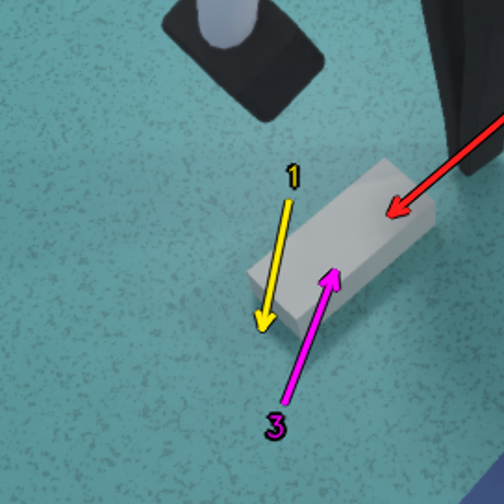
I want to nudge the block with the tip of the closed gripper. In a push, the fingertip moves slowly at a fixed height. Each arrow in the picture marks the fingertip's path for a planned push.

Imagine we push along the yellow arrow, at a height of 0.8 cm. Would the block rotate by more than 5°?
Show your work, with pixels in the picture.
The push goes from (288, 201) to (262, 328).
In the picture, it goes mostly down.
The center of mass is at (343, 247).
The push's line passes left of the center of mass.
Pushing down, left of the center of mass, turns it counterclockwise.
Answer: Yes
